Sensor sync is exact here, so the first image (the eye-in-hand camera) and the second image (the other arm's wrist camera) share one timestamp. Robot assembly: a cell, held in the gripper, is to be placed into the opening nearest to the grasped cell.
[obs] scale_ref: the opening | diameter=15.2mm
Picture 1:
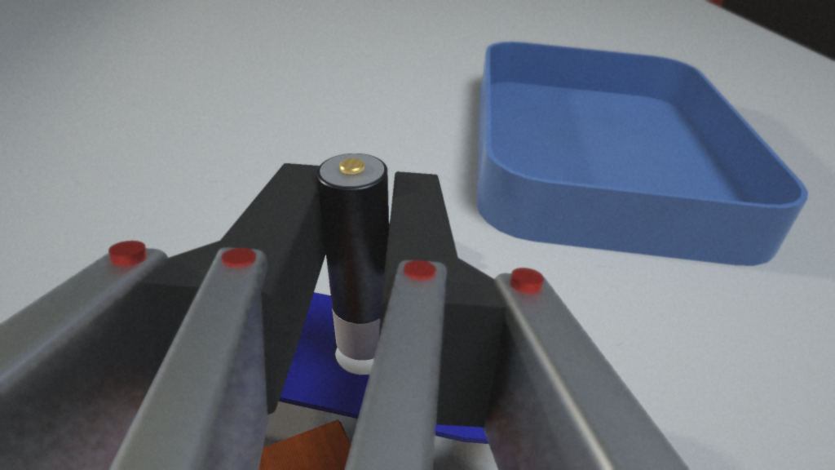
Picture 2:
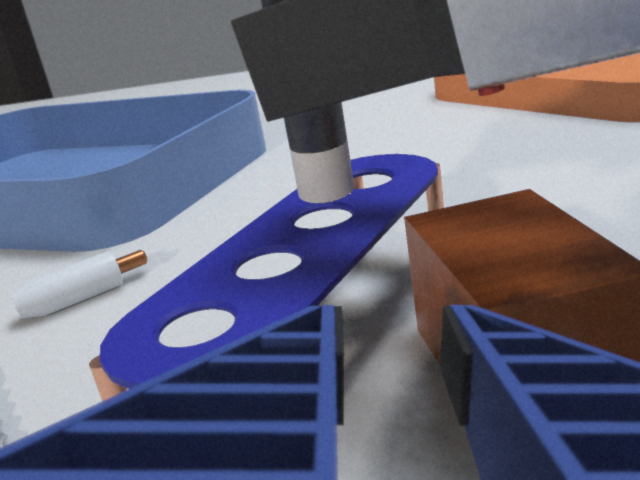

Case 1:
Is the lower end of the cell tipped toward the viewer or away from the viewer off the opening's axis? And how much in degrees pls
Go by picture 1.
Away, 1°
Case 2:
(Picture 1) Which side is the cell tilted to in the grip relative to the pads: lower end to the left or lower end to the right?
Right
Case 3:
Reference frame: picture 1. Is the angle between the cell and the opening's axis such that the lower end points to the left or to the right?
Right
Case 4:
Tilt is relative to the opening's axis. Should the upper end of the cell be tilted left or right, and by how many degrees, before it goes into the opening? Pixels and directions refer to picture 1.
Right, 4 degrees
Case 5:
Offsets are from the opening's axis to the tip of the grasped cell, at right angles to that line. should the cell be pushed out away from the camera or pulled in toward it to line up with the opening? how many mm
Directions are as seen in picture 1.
pushed out away from the camera, 2.2 mm
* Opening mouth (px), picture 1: (364, 349)
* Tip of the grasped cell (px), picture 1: (364, 339)
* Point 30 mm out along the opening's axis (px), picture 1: (366, 261)
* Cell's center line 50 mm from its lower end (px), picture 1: (352, 169)
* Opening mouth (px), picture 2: (322, 214)
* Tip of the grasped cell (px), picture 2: (326, 191)
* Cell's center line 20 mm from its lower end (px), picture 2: (313, 115)
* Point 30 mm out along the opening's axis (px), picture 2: (302, 99)
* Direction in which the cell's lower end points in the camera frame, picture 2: [0.16, 0.87, 0.46]
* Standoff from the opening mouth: 6.2 mm
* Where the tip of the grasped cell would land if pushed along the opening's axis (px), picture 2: (330, 214)
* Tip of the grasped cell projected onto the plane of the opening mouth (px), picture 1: (363, 356)
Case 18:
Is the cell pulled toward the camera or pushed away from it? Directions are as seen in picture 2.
pulled
